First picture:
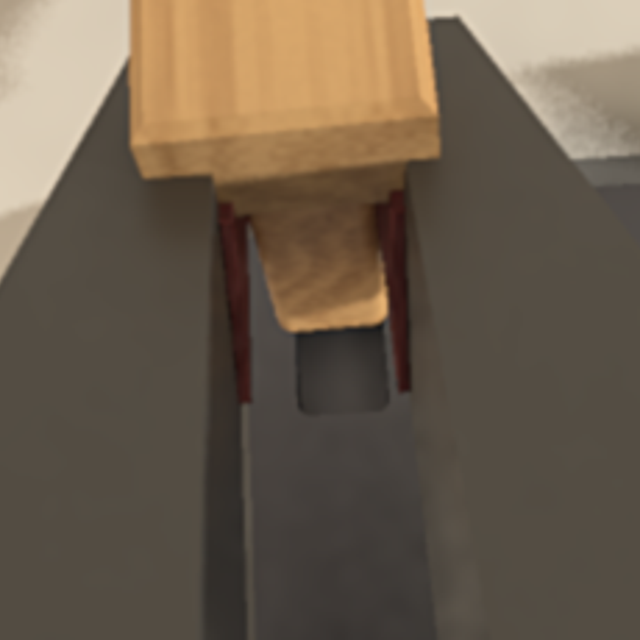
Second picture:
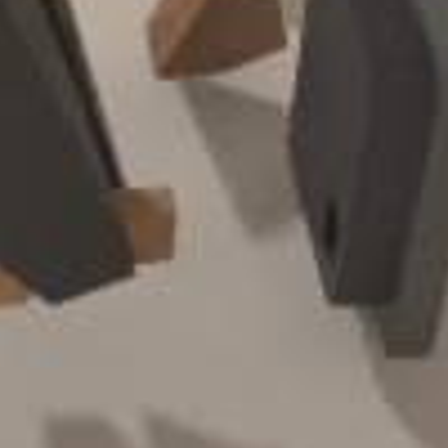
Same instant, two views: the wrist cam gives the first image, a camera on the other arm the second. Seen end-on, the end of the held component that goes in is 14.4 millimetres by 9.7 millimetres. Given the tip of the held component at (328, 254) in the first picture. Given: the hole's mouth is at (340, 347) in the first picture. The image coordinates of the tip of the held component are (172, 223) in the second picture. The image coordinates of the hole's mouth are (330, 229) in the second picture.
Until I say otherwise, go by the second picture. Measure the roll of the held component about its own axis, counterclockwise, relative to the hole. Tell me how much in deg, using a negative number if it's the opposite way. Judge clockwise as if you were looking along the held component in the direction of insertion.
+0.9
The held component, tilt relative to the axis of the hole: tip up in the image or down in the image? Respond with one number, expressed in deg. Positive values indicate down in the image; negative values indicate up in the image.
-2.3
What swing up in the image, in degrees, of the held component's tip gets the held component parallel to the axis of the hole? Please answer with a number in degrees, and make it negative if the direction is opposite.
-2.3
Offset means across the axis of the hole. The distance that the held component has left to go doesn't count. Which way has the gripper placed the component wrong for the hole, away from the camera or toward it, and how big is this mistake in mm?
Toward the camera, 2.4 mm.
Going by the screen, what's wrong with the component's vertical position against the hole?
It's high
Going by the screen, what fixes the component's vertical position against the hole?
Bring it lower
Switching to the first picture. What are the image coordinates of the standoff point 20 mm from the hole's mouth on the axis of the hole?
(333, 281)
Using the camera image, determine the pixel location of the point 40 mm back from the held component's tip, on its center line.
(281, 32)
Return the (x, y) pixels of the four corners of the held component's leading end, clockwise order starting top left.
(279, 194), (367, 185), (379, 317), (287, 326)
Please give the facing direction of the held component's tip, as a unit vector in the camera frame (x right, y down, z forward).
[0.11, 0.53, 0.84]
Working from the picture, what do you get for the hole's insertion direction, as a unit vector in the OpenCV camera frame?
[0.07, 0.52, 0.85]
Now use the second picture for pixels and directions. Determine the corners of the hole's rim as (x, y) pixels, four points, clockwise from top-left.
(330, 188), (339, 221), (331, 270), (322, 236)
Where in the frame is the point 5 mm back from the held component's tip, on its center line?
(149, 225)
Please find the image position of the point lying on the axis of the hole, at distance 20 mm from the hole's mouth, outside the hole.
(240, 232)
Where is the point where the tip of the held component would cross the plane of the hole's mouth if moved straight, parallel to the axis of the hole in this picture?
(332, 218)
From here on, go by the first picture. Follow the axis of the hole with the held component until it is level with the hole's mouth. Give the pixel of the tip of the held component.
(341, 377)
